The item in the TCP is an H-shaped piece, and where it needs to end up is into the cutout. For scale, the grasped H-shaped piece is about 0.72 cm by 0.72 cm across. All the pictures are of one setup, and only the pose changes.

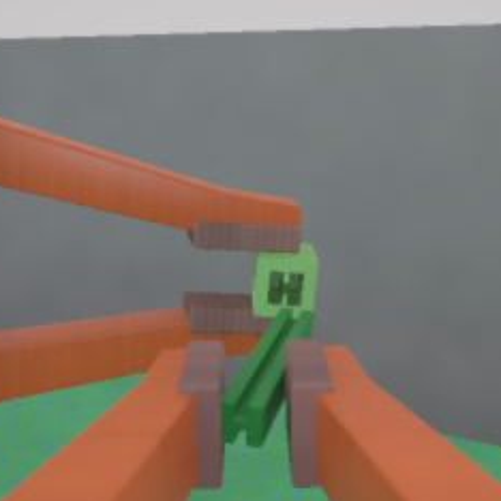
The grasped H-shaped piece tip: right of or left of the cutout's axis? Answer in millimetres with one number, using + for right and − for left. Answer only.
1.8

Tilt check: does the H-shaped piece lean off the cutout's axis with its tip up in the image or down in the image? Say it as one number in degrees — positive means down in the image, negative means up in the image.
0

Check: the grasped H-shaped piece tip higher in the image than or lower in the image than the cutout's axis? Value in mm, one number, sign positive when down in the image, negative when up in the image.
4.1

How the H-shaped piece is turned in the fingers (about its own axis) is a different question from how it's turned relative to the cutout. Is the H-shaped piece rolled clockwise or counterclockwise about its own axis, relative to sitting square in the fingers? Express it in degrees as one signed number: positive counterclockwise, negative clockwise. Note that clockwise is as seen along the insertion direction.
-5
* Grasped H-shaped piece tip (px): (296, 324)
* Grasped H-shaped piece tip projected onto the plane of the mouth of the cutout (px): (292, 305)

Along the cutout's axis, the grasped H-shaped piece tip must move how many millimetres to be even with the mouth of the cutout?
Unclear from nearly end-on: roughly 0 to 22 mm. A look from the side would help.

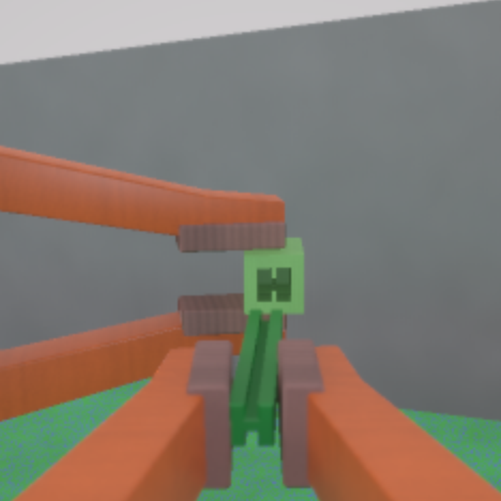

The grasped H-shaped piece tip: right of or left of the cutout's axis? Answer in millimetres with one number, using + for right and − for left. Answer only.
-1.7

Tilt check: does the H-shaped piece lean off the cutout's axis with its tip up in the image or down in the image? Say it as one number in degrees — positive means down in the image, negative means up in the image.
0

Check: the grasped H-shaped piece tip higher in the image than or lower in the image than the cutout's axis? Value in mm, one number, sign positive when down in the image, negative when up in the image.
4.9

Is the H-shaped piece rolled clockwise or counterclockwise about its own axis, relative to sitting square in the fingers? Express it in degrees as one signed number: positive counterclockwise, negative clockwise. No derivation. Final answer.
0
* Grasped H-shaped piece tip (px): (266, 324)
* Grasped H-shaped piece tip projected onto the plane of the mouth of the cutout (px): (266, 304)

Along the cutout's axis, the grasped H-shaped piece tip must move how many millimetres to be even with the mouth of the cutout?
Unclear from nearly end-on: roughly 0 to 22 mm. A look from the side would help.

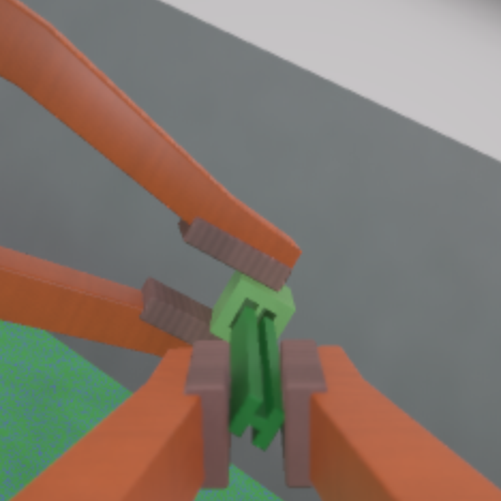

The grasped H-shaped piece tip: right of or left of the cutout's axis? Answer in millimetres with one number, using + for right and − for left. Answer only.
-0.2

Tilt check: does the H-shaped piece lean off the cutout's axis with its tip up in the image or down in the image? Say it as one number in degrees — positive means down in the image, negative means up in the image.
0

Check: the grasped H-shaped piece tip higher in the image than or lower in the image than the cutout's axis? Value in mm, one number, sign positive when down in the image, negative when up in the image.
-0.2

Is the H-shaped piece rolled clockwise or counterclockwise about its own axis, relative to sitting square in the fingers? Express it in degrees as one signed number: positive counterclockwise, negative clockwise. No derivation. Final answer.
-31
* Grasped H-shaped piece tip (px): (251, 327)
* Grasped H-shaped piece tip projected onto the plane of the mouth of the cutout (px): (251, 320)

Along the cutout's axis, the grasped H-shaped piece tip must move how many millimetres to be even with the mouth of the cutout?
Unclear from nearly end-on: roughly 0 to 10 mm. A look from the side would help.
